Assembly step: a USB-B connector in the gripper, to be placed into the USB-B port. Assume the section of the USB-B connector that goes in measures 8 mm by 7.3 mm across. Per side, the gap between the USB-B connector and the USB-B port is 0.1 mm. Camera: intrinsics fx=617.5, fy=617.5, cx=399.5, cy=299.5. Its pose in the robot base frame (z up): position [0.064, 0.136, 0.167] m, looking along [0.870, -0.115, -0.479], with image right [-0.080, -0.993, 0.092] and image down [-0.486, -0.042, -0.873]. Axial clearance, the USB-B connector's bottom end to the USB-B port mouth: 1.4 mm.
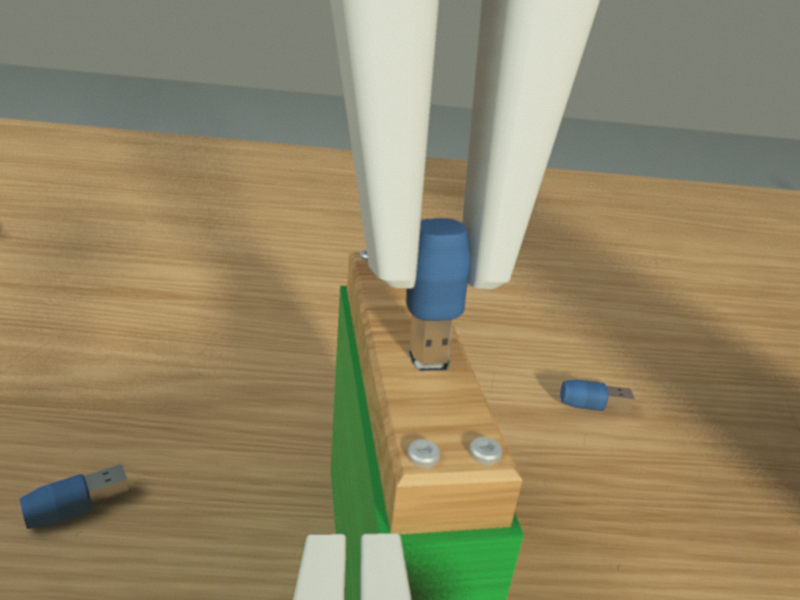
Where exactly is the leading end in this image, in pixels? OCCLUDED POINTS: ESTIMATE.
(430, 355)
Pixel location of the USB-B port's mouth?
(430, 360)
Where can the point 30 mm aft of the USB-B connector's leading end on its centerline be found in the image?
(441, 228)
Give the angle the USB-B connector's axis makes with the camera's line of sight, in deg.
55.9°
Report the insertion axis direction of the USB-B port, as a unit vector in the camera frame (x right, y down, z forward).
[-0.09, 0.87, 0.48]
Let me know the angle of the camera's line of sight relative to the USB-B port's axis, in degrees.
56.2°
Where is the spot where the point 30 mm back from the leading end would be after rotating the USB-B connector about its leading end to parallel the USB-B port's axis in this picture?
(448, 228)
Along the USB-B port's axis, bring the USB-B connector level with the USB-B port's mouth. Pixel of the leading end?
(430, 360)
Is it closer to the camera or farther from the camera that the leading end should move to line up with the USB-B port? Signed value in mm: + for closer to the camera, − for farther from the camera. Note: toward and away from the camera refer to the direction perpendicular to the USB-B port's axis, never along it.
0.0
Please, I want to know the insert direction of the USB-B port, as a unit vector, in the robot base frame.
[0.00, 0.00, -1.00]
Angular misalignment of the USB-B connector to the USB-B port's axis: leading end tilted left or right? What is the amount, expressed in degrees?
Right, 2.7°
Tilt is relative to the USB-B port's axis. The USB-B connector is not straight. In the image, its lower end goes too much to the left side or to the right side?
right
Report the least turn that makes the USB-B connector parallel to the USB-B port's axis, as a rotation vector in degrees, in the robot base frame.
[3, 0, 0]
